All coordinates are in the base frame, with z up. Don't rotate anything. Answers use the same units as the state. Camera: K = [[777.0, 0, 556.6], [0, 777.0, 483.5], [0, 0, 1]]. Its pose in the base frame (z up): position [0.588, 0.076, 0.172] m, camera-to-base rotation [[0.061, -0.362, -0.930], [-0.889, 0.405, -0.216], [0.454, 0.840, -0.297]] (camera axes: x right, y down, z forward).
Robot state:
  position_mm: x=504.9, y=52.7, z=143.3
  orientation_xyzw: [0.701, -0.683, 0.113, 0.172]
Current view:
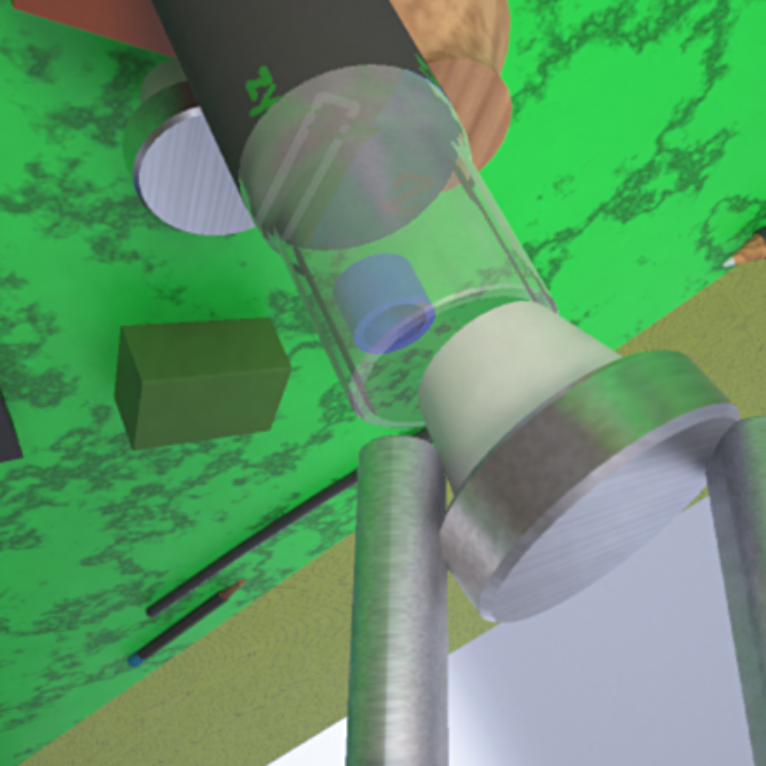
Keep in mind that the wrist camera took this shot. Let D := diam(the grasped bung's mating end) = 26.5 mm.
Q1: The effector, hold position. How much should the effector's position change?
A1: x=0.0, y=0.0, z=0.0

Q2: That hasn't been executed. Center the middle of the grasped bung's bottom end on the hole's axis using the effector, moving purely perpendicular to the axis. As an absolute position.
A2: x=497.8, y=54.6, z=143.3

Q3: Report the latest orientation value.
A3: [0.701, -0.683, 0.113, 0.172]
